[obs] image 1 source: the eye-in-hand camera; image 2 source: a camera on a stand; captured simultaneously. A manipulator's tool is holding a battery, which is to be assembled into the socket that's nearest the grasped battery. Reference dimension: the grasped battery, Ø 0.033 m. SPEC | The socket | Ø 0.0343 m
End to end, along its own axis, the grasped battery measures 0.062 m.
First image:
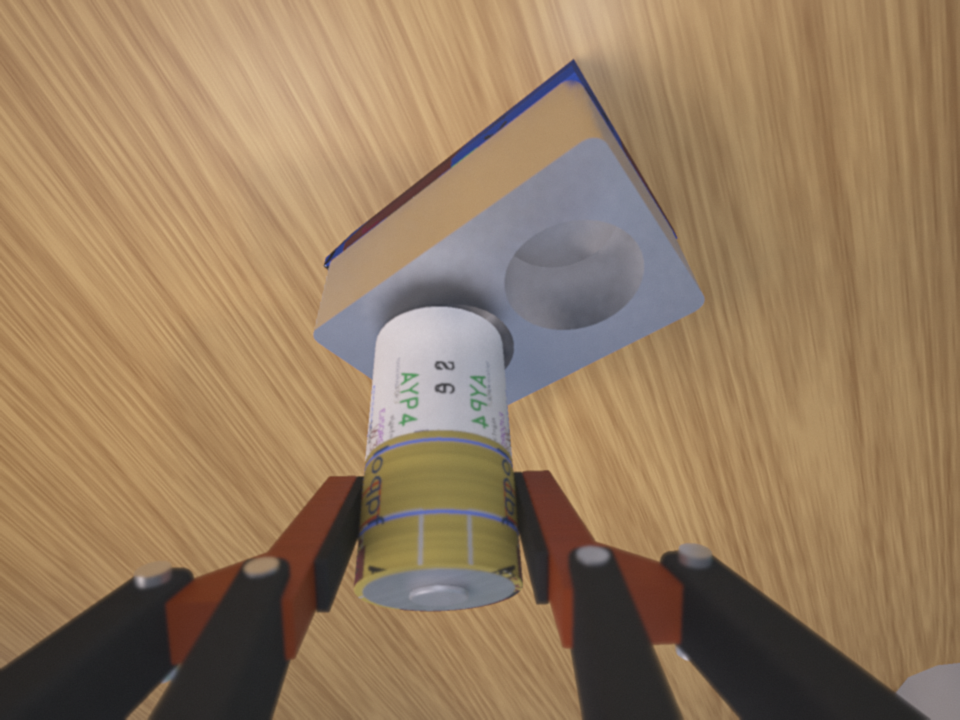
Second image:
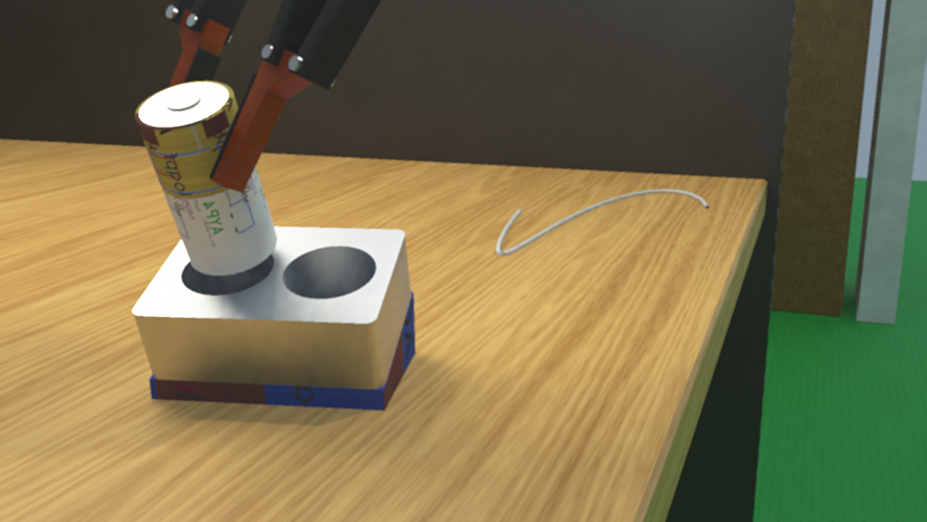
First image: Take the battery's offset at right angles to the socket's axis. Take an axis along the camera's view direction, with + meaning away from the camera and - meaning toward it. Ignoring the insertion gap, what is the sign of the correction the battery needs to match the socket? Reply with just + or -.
+

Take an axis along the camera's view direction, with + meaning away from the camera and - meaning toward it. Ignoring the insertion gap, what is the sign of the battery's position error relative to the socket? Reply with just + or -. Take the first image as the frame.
-

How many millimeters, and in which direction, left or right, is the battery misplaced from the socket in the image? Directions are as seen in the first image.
3.4 mm, left

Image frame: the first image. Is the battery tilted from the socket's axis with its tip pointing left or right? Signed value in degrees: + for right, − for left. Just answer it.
0

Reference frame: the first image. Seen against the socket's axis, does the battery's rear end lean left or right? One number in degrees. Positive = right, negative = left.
0

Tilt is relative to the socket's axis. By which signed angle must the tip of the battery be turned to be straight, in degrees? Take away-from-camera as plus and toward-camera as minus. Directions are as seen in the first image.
+6°

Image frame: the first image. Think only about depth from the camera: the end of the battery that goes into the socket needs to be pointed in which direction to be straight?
Away from the camera

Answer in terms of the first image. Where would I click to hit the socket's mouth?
(452, 350)

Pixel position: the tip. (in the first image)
(439, 348)

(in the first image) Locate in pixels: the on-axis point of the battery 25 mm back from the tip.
(439, 431)

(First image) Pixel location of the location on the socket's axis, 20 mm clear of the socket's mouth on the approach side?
(453, 408)

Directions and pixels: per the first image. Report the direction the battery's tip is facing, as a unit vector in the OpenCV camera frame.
[-0.04, -0.80, 0.60]

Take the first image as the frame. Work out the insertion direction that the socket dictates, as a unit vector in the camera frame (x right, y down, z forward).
[-0.04, -0.73, 0.68]

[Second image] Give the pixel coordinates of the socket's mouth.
(227, 268)

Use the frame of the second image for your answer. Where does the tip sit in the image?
(234, 248)

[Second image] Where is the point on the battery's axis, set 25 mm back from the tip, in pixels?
(214, 192)

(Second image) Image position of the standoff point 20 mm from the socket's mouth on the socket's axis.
(216, 222)

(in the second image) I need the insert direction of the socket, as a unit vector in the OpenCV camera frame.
[0.05, 0.83, 0.56]

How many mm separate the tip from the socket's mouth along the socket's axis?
4.6 mm

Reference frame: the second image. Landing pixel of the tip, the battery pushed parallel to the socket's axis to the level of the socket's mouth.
(236, 258)

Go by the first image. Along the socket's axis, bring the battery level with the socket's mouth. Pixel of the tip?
(439, 336)

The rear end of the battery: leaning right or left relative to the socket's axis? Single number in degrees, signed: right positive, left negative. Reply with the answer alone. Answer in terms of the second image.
-5

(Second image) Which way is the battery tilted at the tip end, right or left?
Right
